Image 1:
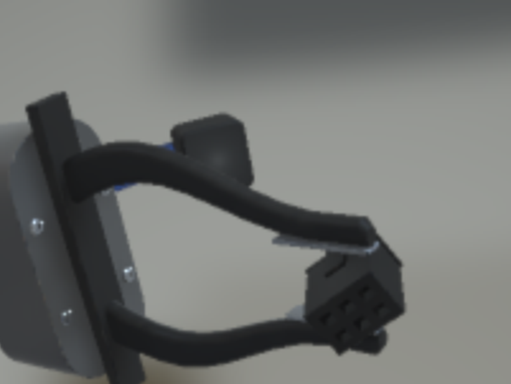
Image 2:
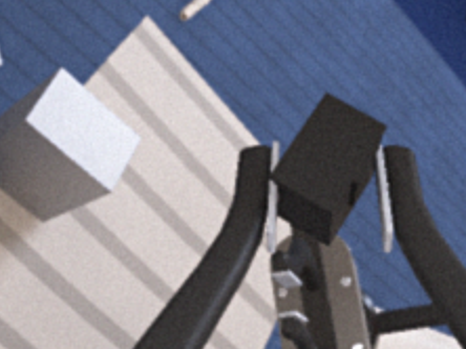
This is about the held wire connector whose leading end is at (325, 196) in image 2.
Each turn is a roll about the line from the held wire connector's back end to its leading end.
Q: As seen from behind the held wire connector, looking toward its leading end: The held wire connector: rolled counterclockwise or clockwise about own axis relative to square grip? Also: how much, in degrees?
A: Clockwise, 32 degrees
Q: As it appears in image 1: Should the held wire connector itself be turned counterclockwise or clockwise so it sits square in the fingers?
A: Clockwise
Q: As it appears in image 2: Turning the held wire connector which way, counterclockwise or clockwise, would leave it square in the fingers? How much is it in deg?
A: Counterclockwise, 32 degrees
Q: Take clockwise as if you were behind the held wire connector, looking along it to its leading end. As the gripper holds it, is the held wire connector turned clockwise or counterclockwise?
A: Clockwise
